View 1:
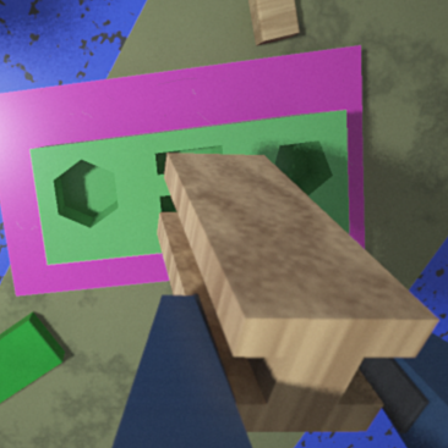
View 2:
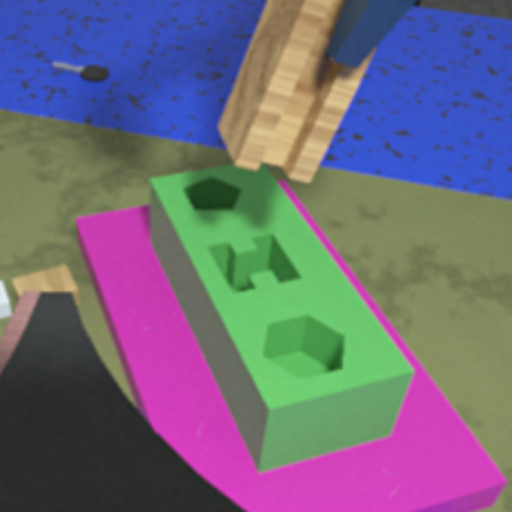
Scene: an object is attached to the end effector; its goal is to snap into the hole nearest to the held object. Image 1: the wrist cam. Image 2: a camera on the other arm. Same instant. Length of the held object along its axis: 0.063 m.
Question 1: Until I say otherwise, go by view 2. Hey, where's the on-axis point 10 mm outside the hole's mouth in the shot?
(255, 244)

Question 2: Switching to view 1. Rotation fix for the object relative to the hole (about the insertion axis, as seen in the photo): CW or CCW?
CCW

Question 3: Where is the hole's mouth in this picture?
(191, 181)

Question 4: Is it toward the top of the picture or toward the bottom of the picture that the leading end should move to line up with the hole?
down

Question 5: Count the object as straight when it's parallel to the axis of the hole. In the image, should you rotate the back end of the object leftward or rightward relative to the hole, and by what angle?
Leftward, 4°

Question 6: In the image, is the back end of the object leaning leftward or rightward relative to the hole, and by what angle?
Rightward, 4°

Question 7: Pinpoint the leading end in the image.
(207, 196)

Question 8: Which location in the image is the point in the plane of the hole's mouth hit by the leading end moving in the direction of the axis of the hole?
(177, 174)

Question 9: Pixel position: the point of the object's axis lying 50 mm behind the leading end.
(278, 320)

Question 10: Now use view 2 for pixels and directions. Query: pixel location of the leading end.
(262, 154)

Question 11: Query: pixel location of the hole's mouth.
(253, 262)

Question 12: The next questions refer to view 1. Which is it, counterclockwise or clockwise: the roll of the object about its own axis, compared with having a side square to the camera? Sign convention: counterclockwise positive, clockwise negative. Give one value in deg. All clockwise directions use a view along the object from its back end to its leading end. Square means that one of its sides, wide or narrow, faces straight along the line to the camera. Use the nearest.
-34

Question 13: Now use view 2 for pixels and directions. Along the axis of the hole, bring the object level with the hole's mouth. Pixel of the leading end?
(249, 273)

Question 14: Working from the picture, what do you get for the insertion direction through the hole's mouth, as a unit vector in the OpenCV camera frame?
[-0.02, 0.71, 0.71]

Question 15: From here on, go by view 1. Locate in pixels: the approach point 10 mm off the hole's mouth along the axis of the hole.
(195, 185)

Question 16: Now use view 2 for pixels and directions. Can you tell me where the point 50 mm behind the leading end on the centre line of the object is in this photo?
(321, 20)

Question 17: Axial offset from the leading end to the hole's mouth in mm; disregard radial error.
58.5 mm

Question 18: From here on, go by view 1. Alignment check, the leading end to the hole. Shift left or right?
right

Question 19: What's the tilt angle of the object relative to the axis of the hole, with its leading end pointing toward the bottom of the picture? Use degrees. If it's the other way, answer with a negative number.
-19

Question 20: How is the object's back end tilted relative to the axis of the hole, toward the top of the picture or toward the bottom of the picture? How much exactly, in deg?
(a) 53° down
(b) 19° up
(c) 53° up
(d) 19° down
d

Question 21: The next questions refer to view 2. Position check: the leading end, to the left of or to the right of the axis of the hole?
left

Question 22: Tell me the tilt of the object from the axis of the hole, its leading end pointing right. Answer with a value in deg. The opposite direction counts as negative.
-17

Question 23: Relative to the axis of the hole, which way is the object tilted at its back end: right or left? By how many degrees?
right, 17°
